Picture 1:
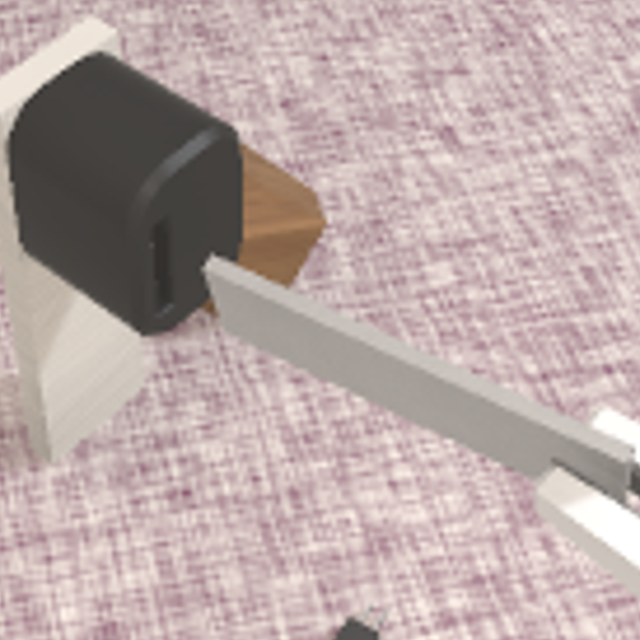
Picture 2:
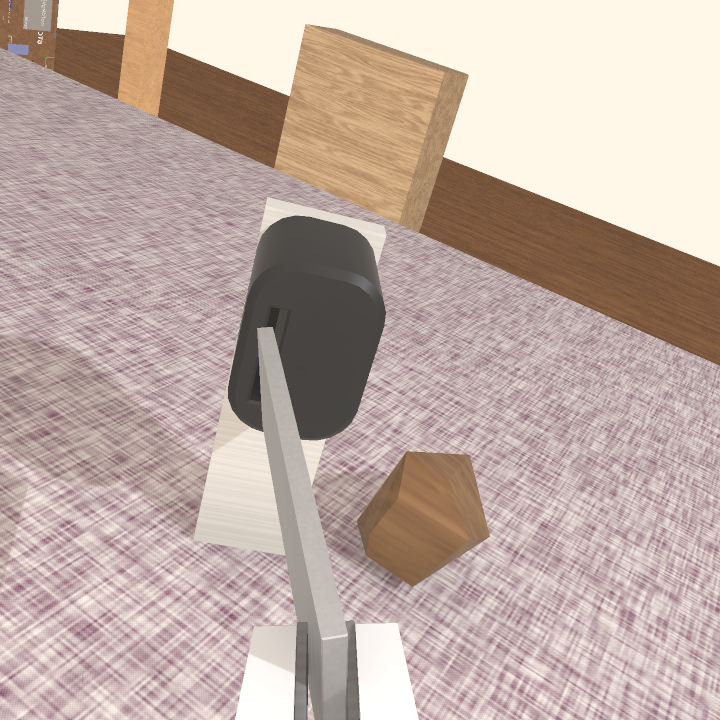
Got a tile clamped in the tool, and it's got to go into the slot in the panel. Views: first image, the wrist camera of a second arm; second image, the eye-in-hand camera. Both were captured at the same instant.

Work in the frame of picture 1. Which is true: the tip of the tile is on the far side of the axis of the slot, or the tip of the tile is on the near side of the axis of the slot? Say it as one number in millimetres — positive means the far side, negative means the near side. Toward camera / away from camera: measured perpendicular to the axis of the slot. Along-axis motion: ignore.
-2
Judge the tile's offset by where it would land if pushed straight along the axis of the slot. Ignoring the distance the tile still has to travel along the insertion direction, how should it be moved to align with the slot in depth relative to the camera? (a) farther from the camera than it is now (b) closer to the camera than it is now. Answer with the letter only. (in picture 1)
a
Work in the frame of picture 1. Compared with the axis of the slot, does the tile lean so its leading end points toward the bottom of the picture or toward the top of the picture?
Down
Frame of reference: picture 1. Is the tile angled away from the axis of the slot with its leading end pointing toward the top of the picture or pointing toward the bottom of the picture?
Down
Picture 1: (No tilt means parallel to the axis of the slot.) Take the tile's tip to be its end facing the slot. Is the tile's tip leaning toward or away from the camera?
It's leaning toward the camera.
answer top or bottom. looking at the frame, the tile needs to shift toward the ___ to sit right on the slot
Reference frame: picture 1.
bottom
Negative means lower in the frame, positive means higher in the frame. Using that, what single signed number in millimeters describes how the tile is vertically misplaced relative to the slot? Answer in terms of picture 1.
+1 mm
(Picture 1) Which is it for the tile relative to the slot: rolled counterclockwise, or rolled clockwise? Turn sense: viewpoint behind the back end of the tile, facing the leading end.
Counterclockwise
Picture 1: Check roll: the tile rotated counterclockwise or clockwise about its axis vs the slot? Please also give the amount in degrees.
14 deg counterclockwise
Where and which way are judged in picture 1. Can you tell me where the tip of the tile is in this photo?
(217, 293)
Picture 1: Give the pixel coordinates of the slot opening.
(164, 267)
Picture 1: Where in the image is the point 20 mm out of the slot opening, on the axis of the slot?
(240, 318)
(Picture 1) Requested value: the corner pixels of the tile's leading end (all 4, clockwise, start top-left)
(211, 253), (231, 318), (222, 331), (202, 267)
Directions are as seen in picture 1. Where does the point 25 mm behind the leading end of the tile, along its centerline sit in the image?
(330, 346)
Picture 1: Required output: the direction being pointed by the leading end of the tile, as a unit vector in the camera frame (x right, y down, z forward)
[-0.82, -0.38, 0.44]
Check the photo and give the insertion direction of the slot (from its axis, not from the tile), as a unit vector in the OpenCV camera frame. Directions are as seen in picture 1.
[-0.71, -0.48, 0.51]
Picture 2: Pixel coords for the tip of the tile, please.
(267, 377)
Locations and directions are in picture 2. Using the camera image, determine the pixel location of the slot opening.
(268, 357)
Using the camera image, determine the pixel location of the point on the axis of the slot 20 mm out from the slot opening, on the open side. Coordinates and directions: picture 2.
(263, 401)
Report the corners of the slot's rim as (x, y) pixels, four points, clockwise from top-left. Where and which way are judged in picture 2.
(271, 308), (288, 311), (265, 404), (249, 401)
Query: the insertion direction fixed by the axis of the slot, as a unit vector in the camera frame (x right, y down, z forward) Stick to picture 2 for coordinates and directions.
[-0.05, -0.48, 0.88]
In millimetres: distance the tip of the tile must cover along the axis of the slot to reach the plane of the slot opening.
14 mm
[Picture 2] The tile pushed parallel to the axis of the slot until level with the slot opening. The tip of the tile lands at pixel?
(270, 348)
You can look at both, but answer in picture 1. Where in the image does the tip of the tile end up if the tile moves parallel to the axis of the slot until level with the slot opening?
(163, 258)
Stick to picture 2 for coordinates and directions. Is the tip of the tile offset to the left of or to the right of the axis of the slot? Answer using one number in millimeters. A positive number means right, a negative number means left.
0
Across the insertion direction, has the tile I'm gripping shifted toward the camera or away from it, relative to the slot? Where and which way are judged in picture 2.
It has shifted toward the camera.
